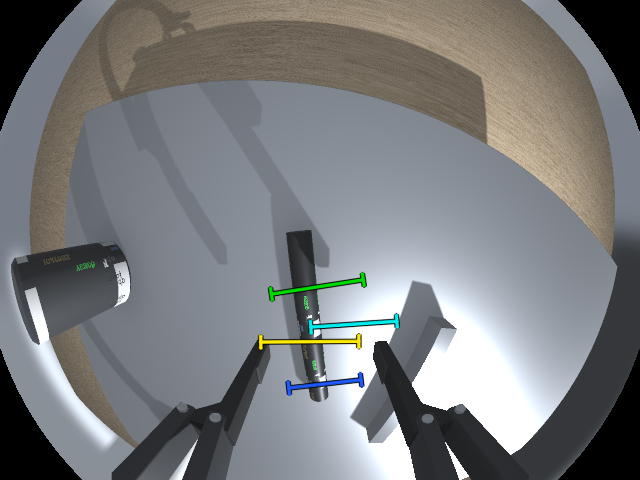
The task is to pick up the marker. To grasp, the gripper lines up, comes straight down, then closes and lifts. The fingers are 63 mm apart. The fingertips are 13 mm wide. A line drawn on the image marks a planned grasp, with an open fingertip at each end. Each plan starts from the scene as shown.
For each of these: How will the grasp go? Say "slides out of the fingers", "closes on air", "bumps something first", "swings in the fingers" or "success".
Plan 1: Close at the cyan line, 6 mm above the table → bumps something first
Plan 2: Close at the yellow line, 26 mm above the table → closes on air
